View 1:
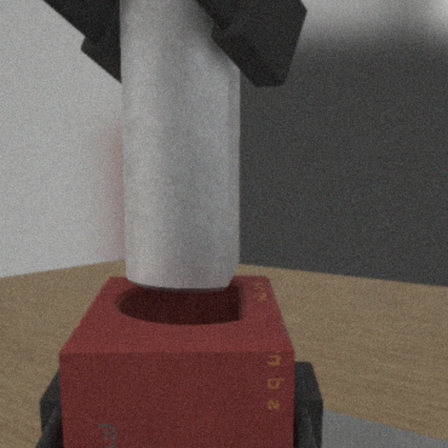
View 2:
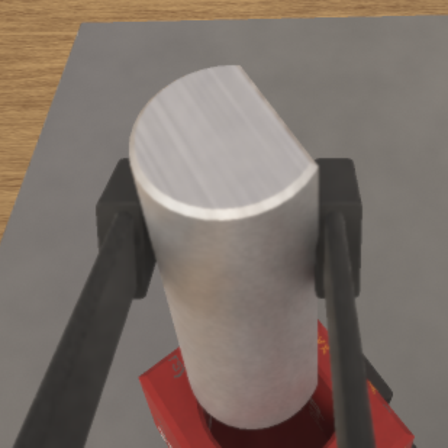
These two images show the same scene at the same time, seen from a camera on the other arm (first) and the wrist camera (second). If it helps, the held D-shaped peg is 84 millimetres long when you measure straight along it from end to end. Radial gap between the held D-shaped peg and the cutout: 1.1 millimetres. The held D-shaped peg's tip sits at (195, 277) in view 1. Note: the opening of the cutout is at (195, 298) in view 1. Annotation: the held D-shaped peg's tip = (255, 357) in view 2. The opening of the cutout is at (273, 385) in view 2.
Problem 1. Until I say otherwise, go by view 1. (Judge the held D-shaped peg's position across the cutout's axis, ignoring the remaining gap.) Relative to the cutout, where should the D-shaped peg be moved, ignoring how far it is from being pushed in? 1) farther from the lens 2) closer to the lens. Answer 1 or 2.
2
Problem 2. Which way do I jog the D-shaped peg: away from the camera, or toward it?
toward
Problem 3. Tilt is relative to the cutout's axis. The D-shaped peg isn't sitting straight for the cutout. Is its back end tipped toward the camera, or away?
Away
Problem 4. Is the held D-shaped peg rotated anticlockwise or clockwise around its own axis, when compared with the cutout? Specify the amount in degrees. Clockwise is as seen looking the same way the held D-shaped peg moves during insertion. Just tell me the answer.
Clockwise, 7°
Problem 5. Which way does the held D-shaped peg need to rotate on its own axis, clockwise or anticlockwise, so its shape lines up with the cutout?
Anticlockwise
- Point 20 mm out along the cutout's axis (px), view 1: (194, 211)
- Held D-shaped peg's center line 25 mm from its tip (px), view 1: (194, 171)
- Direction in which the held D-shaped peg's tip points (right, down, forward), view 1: [0.00, 0.99, 0.15]
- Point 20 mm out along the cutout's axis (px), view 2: (272, 351)
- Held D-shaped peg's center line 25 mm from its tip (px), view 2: (249, 306)
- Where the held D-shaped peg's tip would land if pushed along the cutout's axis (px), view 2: (255, 362)
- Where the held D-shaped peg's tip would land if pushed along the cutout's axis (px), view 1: (195, 290)
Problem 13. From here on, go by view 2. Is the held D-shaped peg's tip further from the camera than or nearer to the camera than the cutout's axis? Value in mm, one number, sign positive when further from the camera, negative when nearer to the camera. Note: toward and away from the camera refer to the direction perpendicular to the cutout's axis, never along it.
5.5
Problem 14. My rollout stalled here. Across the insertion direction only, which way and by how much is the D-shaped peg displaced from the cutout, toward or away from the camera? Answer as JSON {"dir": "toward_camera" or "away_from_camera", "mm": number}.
{"dir": "away_from_camera", "mm": 5.5}
